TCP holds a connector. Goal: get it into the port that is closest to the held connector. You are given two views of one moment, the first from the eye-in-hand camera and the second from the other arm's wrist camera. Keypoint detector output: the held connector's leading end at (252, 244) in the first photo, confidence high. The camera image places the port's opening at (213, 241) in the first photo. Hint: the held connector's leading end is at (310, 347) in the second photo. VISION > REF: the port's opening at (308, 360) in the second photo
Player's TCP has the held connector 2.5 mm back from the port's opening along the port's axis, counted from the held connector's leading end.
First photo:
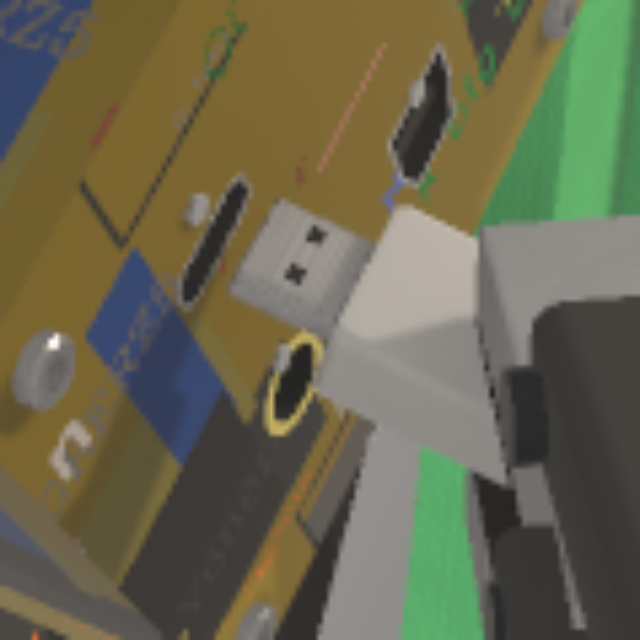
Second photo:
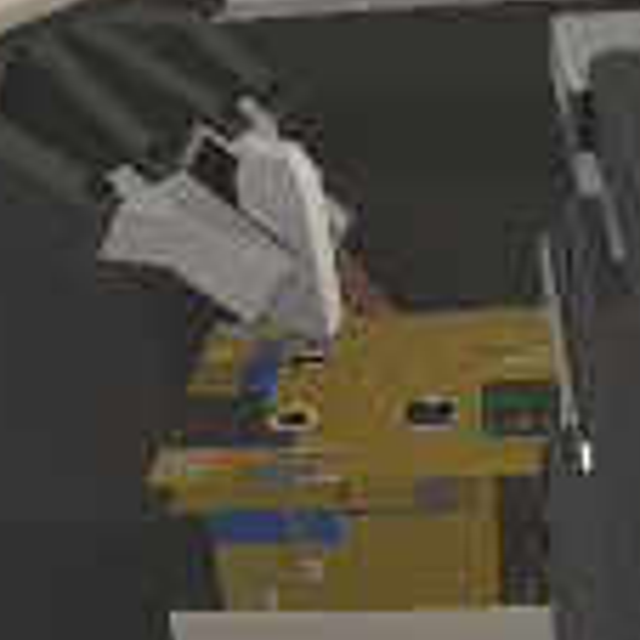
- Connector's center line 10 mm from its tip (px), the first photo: (398, 315)
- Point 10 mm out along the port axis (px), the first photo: (355, 290)
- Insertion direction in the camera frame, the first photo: [-0.82, -0.34, 0.47]
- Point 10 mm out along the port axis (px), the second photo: (302, 310)
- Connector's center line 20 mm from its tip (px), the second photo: (294, 266)
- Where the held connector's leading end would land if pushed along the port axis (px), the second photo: (311, 360)
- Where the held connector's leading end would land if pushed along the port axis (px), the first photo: (218, 232)
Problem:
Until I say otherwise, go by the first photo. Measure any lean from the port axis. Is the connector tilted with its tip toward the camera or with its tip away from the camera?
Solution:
It's tilted 19° with its tip toward the camera.
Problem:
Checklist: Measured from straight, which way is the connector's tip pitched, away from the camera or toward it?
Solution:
The tip is pitched 19° toward the camera.
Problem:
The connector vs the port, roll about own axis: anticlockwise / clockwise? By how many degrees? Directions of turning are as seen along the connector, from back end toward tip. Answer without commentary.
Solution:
23° clockwise
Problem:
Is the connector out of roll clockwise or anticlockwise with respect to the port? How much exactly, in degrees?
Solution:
23° clockwise
